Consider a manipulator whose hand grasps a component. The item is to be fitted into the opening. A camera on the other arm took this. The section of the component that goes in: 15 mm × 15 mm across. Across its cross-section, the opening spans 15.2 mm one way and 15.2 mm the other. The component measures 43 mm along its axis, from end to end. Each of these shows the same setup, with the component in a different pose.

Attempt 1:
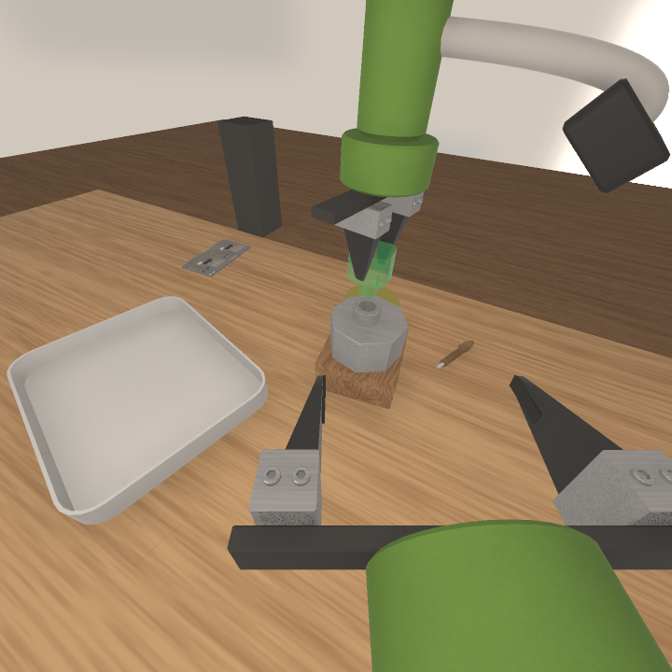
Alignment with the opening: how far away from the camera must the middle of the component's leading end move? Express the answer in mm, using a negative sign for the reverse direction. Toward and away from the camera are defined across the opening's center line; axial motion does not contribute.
-0.4
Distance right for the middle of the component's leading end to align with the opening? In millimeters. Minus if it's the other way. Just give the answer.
+2.0
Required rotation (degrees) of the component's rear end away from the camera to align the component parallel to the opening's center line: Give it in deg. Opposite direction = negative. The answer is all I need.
+1

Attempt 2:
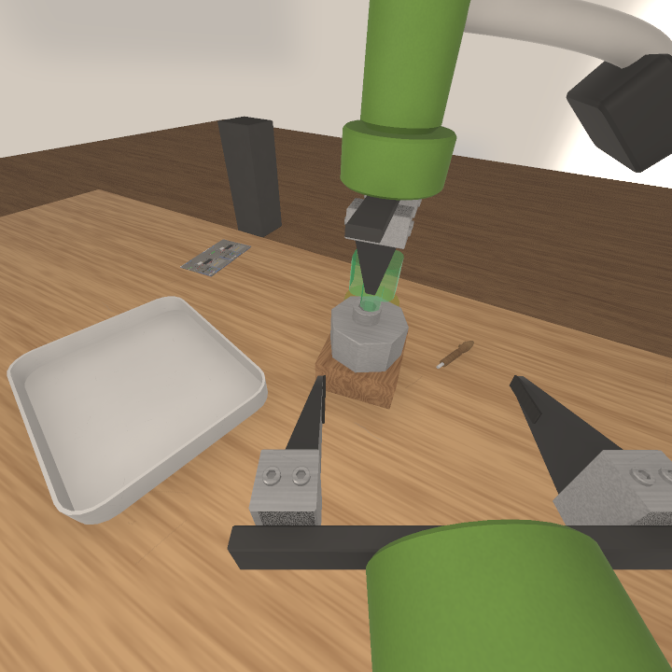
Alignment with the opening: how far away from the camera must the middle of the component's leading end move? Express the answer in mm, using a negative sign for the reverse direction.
+27.2
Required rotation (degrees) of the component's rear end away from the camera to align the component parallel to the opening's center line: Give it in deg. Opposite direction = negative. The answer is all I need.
+1

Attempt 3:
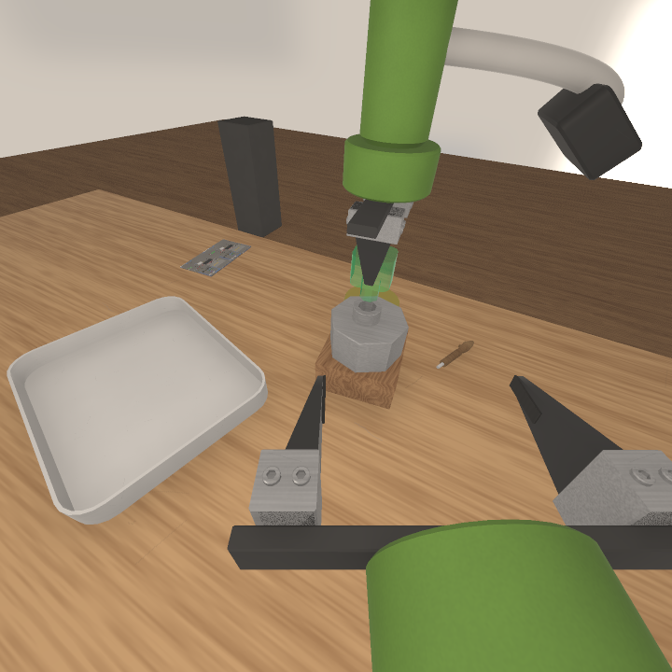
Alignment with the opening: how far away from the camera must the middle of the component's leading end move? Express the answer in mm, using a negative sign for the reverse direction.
0.0
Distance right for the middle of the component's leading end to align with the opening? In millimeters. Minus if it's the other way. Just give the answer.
0.0
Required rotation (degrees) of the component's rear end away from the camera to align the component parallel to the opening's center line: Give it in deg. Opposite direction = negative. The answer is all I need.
0

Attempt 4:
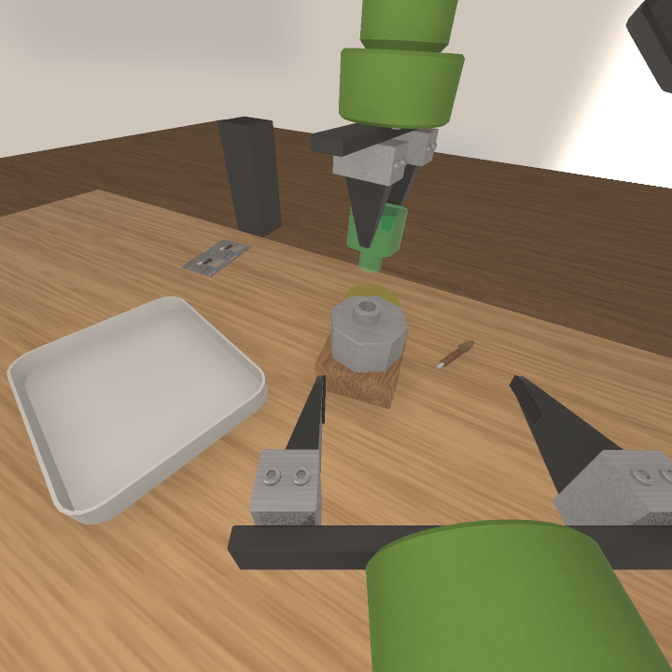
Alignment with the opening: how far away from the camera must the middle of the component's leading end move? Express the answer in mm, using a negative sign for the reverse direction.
+19.7
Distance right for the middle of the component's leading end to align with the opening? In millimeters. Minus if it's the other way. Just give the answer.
+2.8
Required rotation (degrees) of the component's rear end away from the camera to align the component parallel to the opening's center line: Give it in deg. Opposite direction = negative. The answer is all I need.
-5

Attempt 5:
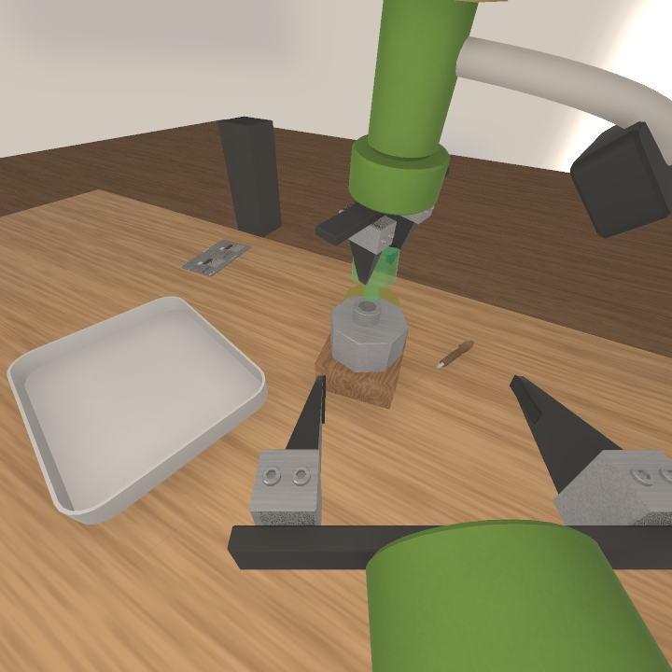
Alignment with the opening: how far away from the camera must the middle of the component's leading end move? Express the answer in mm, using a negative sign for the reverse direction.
+0.8
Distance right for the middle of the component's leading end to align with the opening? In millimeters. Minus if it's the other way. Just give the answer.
-2.6
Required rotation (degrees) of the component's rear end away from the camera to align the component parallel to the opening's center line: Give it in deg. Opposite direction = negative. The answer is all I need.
-13

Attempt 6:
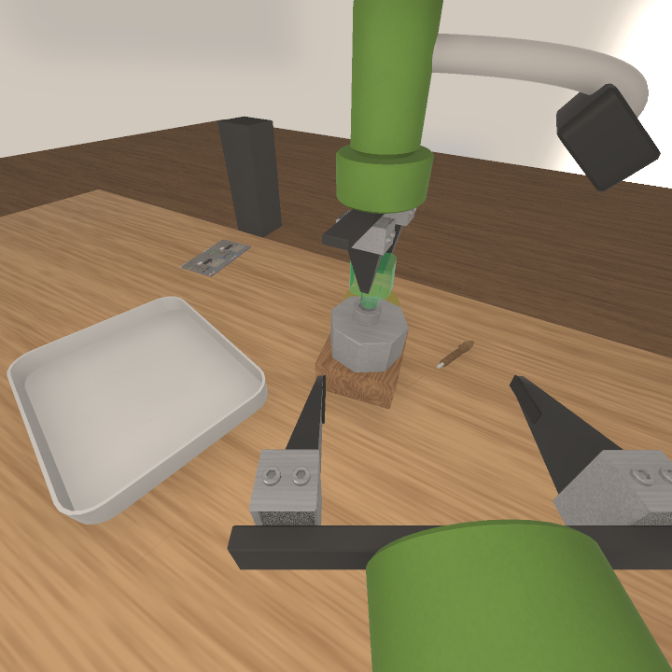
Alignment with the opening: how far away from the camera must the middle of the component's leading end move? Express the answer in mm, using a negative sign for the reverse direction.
+4.4
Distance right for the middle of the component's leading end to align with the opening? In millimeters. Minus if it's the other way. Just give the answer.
-1.6
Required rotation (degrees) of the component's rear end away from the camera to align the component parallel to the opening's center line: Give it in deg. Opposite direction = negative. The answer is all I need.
+1

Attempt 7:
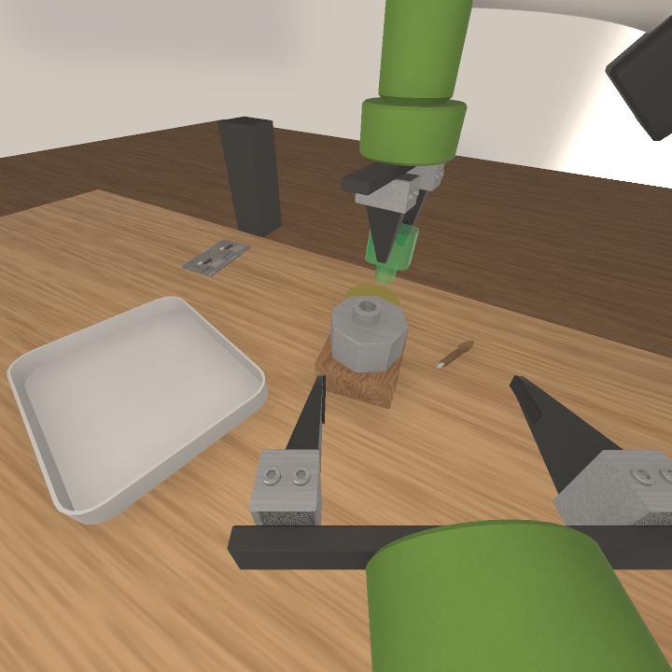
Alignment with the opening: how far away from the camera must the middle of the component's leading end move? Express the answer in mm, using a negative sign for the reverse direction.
+1.5
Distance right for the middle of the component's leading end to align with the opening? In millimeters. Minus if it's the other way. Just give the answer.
-10.3
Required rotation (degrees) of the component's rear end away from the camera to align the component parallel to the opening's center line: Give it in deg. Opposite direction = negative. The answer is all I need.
-7

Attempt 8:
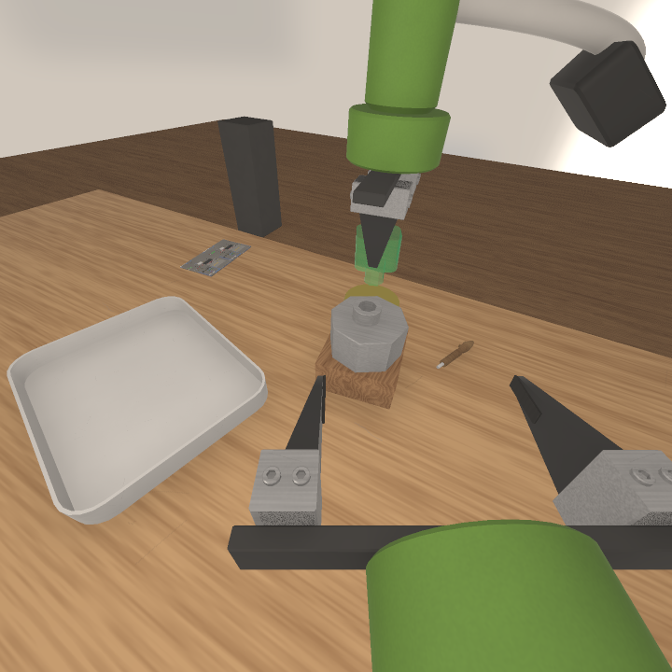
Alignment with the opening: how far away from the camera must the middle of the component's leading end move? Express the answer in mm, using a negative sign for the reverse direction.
-1.5
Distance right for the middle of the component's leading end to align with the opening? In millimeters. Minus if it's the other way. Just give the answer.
-1.9
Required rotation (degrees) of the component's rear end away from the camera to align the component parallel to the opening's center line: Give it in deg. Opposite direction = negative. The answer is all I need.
0
